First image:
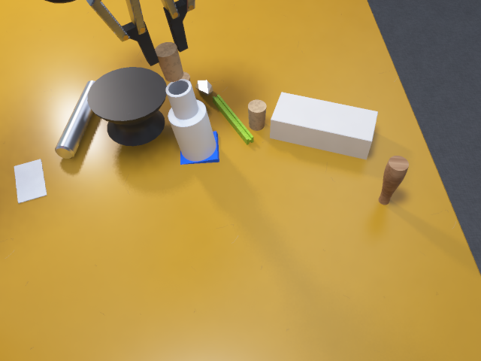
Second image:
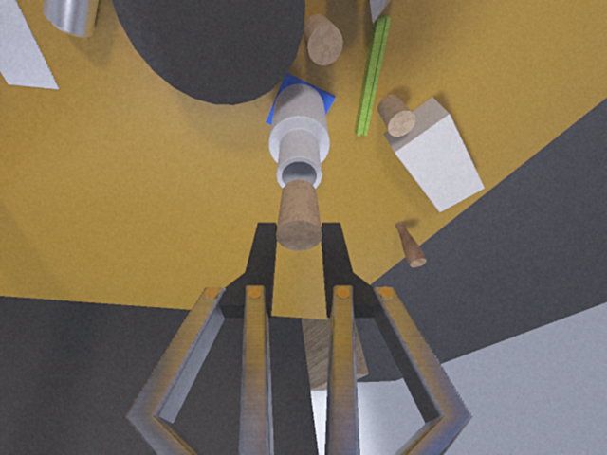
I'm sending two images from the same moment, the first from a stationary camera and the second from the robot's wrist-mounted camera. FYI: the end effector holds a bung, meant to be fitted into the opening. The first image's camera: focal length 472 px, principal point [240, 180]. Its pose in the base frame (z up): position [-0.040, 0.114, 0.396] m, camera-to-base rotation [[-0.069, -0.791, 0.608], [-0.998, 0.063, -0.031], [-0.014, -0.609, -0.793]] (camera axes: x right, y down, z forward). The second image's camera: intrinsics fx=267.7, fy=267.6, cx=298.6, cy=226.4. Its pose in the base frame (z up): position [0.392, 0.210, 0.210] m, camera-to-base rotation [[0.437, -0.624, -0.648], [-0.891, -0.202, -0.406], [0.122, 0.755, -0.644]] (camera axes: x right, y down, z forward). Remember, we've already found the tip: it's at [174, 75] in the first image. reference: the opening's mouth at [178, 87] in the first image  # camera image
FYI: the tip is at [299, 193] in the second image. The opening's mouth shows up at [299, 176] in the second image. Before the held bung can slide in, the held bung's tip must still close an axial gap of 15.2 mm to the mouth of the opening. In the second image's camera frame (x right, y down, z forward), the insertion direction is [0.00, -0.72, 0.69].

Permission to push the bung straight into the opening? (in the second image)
Yes. It's lined up and straight, so slide it straight in.
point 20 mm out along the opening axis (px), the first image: [173, 71]
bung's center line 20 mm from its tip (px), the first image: [168, 58]
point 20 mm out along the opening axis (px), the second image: [299, 199]
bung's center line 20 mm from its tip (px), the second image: [299, 220]
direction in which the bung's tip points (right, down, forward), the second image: [0.00, -0.73, 0.69]
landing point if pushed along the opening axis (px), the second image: [299, 176]
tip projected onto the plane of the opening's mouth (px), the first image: [178, 87]
